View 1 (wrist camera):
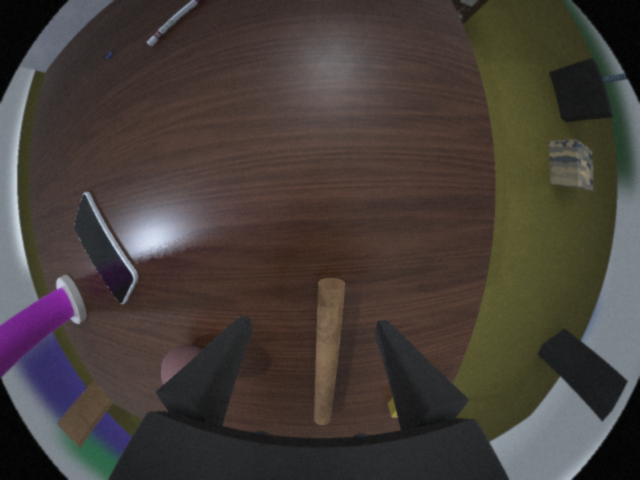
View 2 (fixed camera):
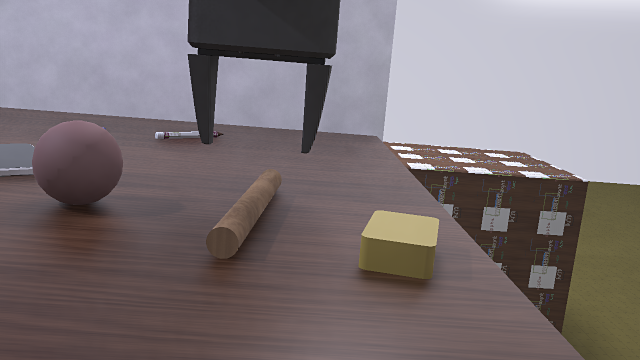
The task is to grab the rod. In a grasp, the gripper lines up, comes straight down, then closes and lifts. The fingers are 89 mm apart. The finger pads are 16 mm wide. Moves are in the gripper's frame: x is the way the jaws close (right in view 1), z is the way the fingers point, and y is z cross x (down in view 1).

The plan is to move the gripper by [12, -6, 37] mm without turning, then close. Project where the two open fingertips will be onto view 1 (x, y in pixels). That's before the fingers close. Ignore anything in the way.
[275, 295] and [379, 297]

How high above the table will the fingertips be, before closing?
8 mm

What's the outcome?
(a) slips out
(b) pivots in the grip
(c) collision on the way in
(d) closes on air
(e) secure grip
e

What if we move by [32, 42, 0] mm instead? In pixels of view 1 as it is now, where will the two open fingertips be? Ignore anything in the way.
[297, 368] and [403, 364]

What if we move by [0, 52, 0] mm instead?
[259, 372] and [365, 375]
